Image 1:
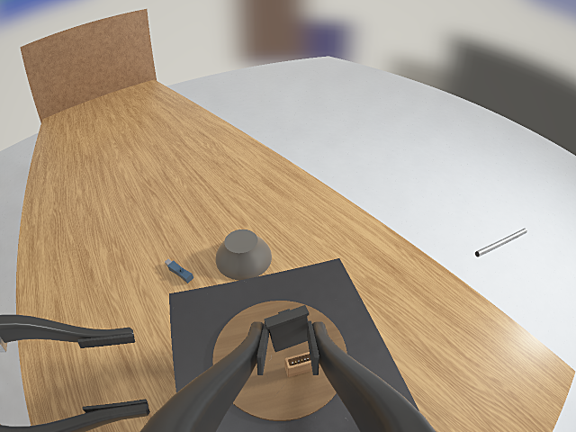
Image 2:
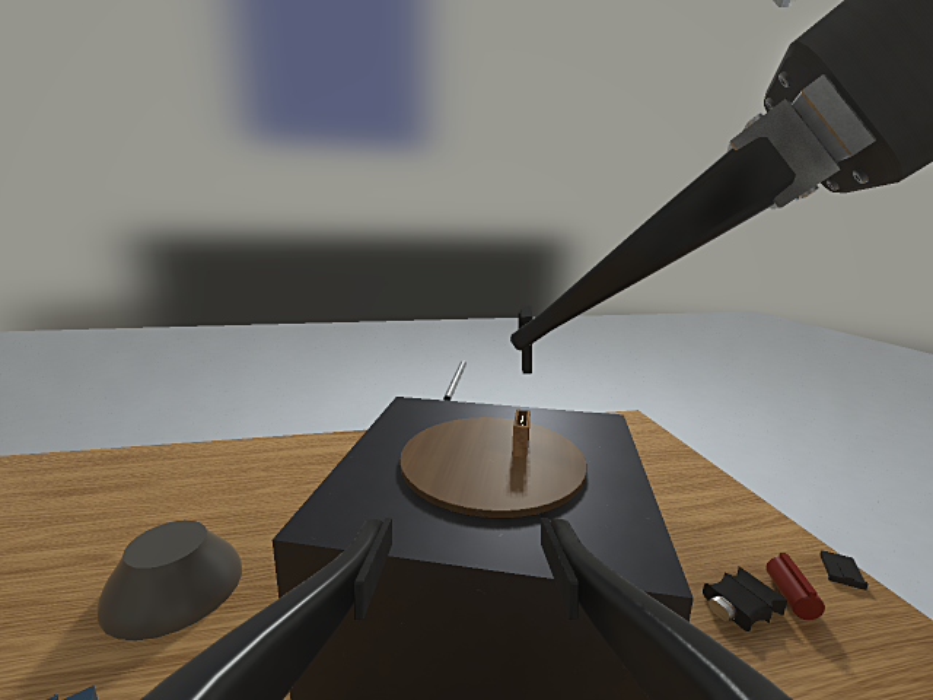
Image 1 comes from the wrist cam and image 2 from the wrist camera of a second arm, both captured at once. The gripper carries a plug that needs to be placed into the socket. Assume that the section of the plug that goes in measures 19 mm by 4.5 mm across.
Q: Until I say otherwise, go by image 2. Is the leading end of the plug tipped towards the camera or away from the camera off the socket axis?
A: away

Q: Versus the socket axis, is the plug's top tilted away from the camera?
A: no

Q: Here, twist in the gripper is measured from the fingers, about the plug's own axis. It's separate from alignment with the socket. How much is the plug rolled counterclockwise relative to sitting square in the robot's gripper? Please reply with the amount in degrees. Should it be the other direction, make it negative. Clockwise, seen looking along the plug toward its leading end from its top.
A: 20.2

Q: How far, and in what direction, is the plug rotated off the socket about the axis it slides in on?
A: 4.1 degrees counterclockwise

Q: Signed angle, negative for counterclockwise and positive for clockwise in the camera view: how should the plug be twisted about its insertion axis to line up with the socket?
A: 4.1°

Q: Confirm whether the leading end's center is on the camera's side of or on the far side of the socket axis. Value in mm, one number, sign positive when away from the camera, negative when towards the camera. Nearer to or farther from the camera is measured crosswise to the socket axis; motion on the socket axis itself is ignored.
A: -8.8
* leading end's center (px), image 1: (290, 343)
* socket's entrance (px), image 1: (303, 358)
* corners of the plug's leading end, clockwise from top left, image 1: (272, 345), (305, 334), (309, 340), (275, 352)
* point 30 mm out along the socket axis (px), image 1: (305, 337)
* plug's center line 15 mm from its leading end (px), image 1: (288, 329)
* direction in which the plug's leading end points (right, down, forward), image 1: [0.08, 0.78, 0.62]
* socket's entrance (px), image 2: (522, 417)
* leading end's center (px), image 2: (526, 366)
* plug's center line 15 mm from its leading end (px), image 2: (526, 337)
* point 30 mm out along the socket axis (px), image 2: (525, 362)
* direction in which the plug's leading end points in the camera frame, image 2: [0.05, 0.94, 0.33]
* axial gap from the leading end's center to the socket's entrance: 30.5 mm
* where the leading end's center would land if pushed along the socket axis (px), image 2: (523, 425)
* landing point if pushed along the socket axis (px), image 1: (290, 364)
